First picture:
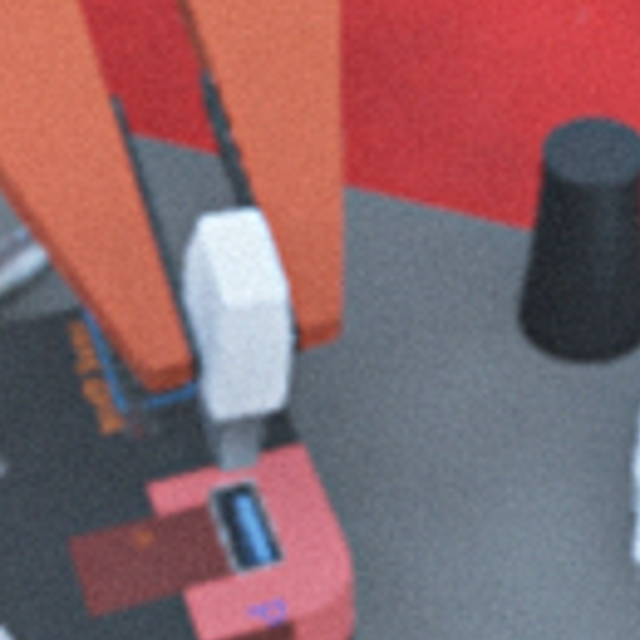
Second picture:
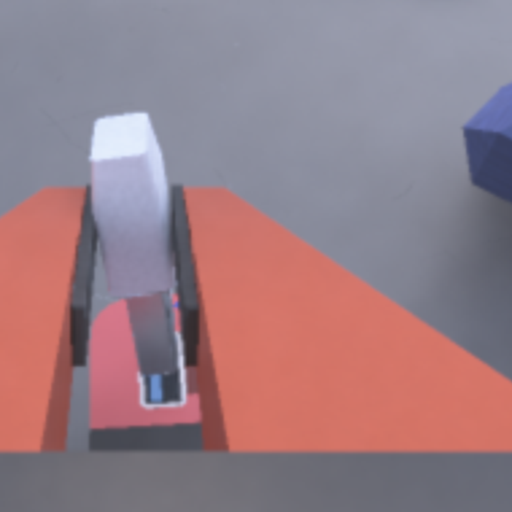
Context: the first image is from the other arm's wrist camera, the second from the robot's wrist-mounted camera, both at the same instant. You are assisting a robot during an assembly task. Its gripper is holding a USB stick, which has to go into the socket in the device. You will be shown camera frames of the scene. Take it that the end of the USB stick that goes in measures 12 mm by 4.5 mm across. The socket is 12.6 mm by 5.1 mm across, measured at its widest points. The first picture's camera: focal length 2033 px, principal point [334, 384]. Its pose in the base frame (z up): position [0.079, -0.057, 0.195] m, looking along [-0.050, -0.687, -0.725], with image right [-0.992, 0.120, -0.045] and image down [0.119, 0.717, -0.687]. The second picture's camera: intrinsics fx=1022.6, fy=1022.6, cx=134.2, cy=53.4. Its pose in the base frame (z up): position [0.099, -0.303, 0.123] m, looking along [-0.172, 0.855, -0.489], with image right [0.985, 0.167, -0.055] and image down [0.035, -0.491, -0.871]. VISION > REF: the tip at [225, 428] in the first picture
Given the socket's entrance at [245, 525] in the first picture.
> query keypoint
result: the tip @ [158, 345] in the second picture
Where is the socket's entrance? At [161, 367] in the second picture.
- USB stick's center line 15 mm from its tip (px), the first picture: [233, 346]
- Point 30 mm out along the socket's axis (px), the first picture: [223, 339]
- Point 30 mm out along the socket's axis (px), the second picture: [150, 190]
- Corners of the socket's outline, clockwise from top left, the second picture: [141, 335], [176, 333], [182, 402], [144, 405]
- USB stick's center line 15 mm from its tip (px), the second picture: [139, 243]
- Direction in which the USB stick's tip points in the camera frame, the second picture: [0.16, 0.93, 0.34]
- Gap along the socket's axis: 10.2 mm
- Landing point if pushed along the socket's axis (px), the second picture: [161, 402]
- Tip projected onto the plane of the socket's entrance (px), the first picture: [233, 487]

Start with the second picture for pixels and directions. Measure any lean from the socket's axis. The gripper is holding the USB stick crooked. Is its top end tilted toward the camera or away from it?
away

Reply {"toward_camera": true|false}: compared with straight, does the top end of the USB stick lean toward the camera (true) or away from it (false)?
{"toward_camera": false}

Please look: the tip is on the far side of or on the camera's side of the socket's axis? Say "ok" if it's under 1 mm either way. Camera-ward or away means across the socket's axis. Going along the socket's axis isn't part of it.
Camera's side

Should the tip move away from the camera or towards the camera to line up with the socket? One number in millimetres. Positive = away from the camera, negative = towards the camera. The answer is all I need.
6.0

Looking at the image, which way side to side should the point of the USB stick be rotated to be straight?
Left

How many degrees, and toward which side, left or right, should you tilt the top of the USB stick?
6 degrees, right

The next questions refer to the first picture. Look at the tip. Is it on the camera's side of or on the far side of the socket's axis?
Far side

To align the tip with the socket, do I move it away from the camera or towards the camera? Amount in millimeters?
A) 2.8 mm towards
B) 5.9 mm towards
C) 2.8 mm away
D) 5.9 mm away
B
